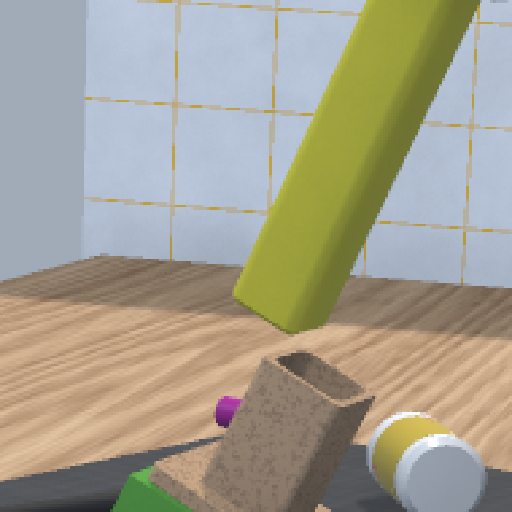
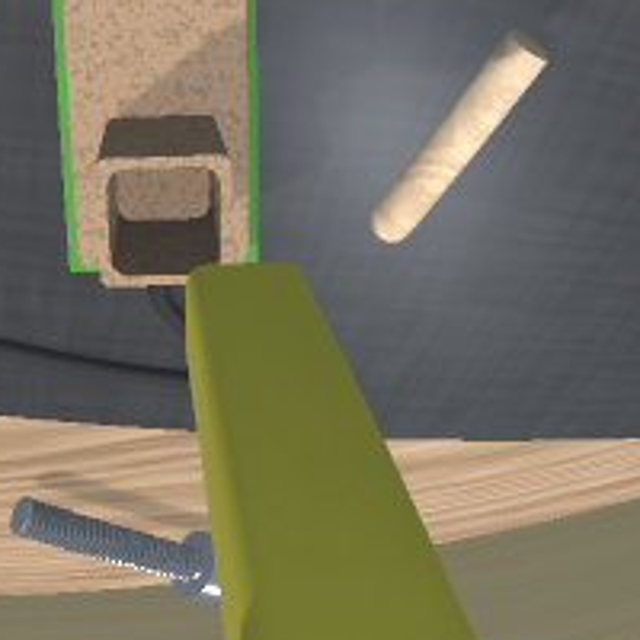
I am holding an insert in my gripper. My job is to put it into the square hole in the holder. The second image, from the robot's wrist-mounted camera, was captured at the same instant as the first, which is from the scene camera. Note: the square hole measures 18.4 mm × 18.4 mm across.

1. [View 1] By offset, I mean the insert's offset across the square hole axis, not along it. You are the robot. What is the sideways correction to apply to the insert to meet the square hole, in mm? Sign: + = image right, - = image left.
+15.1 mm
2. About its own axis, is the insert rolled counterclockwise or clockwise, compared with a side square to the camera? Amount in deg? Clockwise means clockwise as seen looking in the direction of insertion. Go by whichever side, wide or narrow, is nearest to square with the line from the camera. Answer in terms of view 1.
Clockwise, 21.6°
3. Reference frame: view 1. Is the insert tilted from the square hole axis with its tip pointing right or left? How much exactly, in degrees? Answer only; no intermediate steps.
Right, 1.4°
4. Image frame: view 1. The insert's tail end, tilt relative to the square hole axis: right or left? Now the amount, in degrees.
Left, 1.4°
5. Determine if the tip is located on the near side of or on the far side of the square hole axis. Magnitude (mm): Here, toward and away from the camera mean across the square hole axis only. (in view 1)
Near side, 7.3 mm
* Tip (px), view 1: (277, 313)
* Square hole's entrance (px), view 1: (321, 375)
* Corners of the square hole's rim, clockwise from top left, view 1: (271, 359), (306, 349), (369, 391), (337, 402)
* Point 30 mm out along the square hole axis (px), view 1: (379, 263)
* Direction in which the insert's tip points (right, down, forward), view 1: [-0.45, 0.83, 0.34]
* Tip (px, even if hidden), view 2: (243, 313)
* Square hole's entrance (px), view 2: (164, 222)
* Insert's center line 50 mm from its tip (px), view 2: (302, 517)
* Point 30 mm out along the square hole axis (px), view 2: (167, 295)
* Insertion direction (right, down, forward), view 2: [0.00, -0.31, 0.95]
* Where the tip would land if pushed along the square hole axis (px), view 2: (237, 287)
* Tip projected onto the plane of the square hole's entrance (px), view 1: (256, 354)
